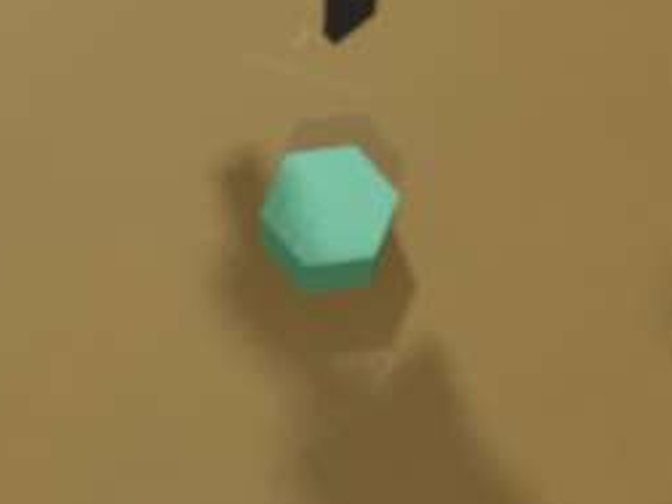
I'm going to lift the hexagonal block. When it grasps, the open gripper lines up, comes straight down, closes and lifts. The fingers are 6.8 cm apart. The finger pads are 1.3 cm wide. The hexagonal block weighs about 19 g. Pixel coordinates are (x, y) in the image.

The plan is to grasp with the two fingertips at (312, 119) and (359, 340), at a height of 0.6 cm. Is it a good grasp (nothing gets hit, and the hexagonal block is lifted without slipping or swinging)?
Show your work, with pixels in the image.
Way in: clear.
The fingers overlap it by 1.6 cm from their tips.
Width at the pads: 3.3 cm
Once gripped, the pads press on it head-on.
Weight: about 19 g
Center of mass: (328, 220), 0.2 cm horizontally from the middle of where it's gripped
The pads can hold that.
Answer: Yes.
